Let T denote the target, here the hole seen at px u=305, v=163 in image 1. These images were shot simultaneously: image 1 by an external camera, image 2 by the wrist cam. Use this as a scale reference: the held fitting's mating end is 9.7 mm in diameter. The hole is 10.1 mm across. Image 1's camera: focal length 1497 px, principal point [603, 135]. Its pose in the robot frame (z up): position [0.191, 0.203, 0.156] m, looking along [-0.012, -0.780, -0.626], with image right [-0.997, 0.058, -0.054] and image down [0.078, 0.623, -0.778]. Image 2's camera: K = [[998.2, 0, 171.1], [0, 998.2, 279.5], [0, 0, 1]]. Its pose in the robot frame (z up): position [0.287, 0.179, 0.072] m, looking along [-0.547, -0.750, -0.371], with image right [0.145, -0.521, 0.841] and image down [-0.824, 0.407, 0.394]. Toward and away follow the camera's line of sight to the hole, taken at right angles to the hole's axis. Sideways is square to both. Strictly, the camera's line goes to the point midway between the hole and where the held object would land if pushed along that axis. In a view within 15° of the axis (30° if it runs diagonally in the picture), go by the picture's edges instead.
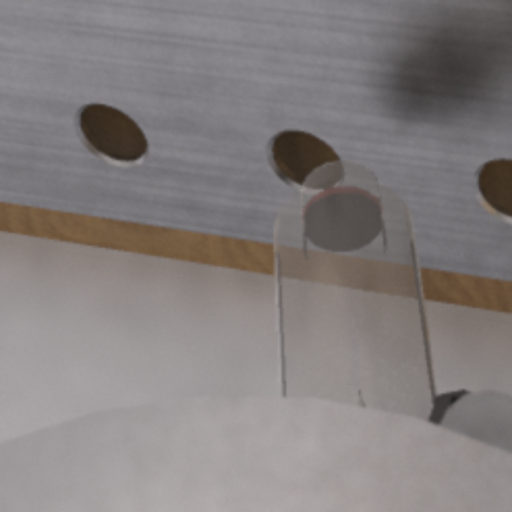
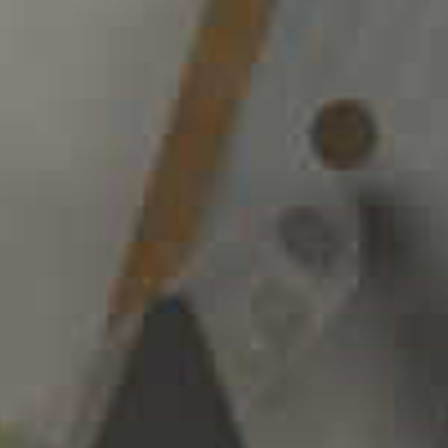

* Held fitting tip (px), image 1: [340, 189]
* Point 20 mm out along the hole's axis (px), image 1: [238, 265]
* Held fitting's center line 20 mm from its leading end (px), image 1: [350, 305]
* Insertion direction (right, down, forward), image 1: [0.26, -0.62, 0.74]
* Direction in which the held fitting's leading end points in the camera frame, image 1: [-0.19, -0.63, 0.75]
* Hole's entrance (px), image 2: [340, 134]
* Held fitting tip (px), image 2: [329, 220]
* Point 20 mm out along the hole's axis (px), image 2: [293, 134]
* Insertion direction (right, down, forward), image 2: [0.45, -0.12, 0.89]
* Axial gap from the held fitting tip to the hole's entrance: 10 mm
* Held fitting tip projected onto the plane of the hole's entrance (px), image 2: [351, 215]
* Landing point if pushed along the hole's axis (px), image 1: [371, 139]
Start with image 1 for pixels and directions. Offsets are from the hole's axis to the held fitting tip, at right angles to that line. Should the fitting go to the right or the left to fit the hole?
It should go to the left.
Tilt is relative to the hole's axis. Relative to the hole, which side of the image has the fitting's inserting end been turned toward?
Left
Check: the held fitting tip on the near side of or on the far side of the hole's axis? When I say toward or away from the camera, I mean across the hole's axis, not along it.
Near side
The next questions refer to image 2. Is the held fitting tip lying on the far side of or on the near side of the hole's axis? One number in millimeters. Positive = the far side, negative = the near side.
-1
